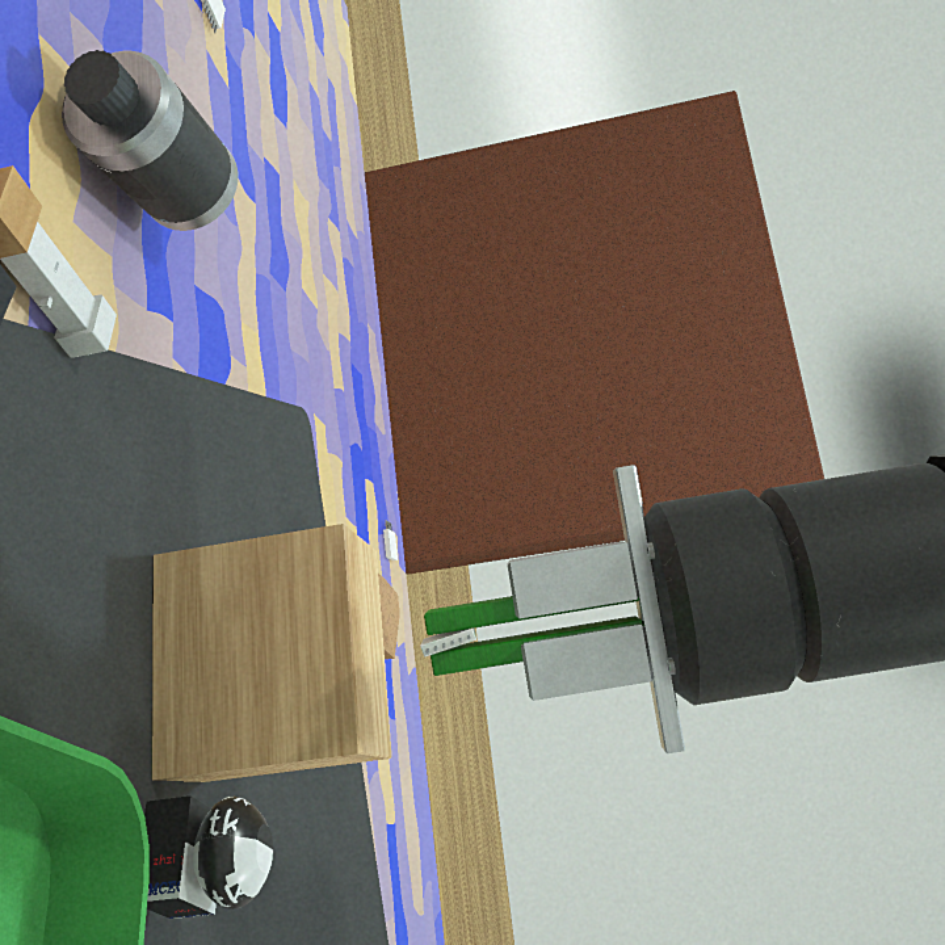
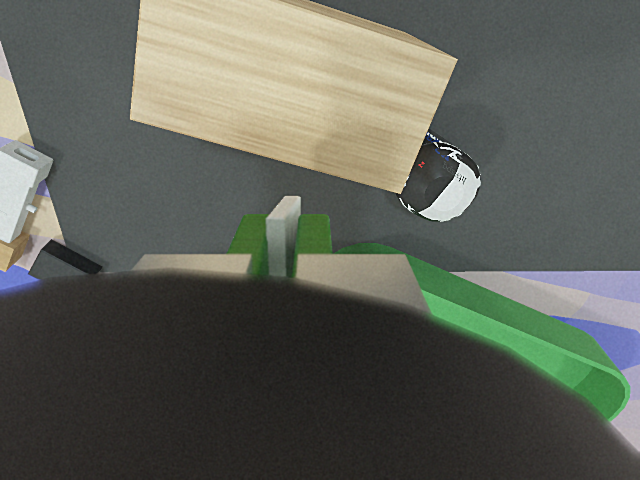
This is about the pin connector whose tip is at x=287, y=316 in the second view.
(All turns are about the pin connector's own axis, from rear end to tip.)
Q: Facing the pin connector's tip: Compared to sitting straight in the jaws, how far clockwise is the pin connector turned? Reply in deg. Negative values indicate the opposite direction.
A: -9
